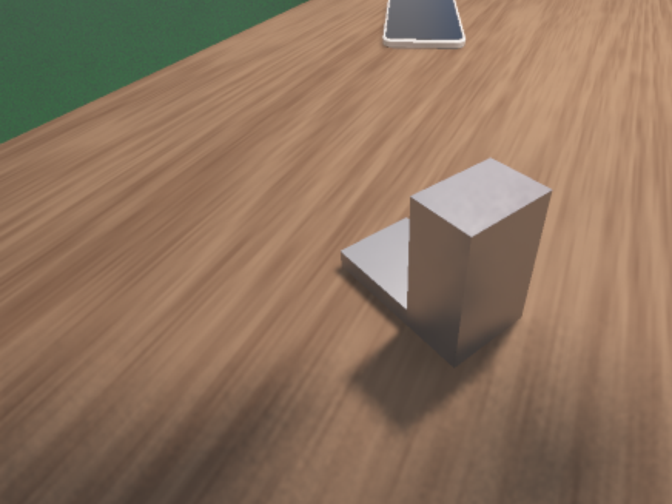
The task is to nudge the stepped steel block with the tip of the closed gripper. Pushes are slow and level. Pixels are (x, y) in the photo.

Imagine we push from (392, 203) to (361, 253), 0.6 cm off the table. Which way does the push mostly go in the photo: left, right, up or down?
down

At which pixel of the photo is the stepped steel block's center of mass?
(457, 264)

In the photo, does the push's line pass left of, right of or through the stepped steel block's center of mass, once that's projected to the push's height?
Left of it

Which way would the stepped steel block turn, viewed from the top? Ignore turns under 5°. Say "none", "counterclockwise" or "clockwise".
counterclockwise
